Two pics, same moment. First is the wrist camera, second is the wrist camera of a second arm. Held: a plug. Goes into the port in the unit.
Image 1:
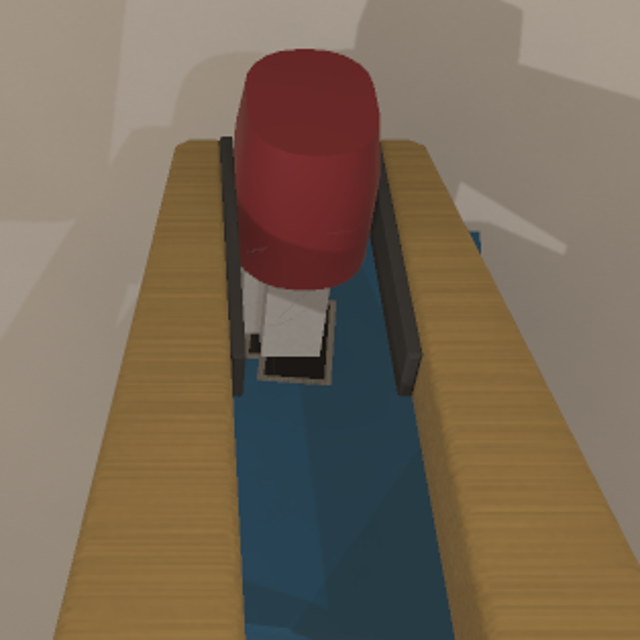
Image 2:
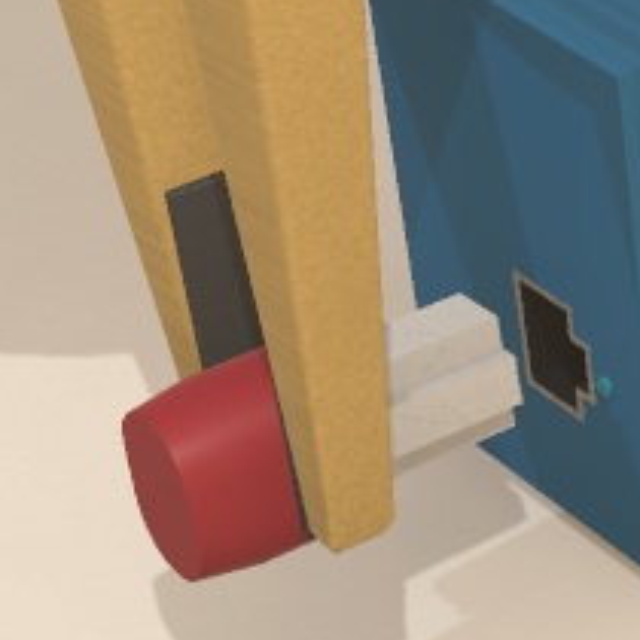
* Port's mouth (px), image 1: (297,339)
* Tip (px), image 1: (286,317)
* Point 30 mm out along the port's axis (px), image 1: (294,151)
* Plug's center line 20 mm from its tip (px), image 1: (300,198)
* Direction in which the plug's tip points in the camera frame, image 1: [0.00, 0.72, 0.70]
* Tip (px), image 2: (489,358)
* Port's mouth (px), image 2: (549,346)
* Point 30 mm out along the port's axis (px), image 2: (286,495)
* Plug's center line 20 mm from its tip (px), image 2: (299,439)
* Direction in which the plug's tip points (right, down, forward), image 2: [0.79, -0.33, 0.52]
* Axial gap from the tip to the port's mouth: 7.4 mm
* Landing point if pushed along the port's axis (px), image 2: (552,323)
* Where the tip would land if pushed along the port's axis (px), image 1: (287,359)
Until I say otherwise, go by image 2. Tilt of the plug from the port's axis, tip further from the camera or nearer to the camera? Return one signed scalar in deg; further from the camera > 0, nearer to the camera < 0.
-1.8
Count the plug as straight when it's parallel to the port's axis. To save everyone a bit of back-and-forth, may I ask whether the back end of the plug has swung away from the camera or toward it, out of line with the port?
Away
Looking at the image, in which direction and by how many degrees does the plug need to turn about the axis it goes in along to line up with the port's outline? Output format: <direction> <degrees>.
clockwise 9.2
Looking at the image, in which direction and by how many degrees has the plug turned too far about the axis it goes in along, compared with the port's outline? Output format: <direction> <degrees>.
counterclockwise 9.2
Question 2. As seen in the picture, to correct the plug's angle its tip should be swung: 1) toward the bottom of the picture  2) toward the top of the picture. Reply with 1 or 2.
2
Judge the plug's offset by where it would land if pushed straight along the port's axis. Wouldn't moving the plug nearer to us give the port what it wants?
No
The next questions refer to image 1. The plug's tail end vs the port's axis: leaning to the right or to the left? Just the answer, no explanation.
Right
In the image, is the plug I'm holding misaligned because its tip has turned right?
No
